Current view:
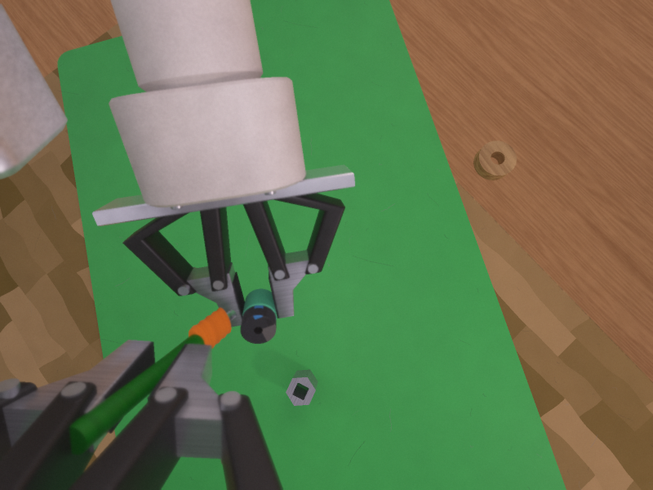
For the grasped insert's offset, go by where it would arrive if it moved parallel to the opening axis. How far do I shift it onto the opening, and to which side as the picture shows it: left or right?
12.0 mm to the right
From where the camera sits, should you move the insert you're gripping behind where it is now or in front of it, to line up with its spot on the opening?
Behind
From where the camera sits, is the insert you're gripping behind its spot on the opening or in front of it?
In front
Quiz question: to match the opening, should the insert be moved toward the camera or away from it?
Away from it
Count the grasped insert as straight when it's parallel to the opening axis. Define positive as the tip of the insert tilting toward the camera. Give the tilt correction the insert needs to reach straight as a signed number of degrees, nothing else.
10.5
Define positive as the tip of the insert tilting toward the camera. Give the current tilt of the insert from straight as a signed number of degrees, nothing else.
-10.5
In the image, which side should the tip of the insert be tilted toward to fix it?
Left
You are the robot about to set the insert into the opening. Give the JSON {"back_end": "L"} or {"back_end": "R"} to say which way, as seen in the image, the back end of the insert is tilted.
{"back_end": "L"}
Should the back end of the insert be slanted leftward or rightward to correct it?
It should be slanted rightward.
